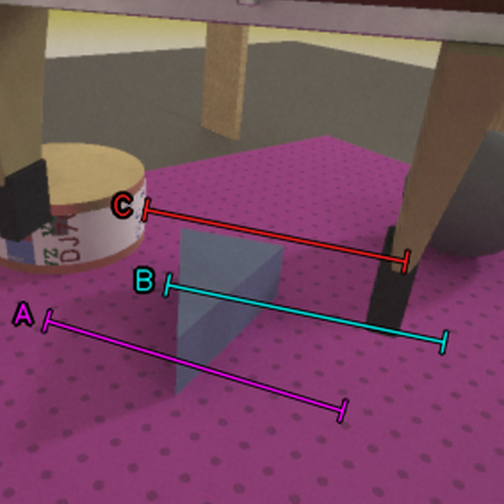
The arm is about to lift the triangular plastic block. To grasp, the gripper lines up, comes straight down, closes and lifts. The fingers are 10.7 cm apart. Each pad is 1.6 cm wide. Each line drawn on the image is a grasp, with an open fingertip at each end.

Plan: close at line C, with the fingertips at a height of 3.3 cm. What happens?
The fingers miss it, and close on air.
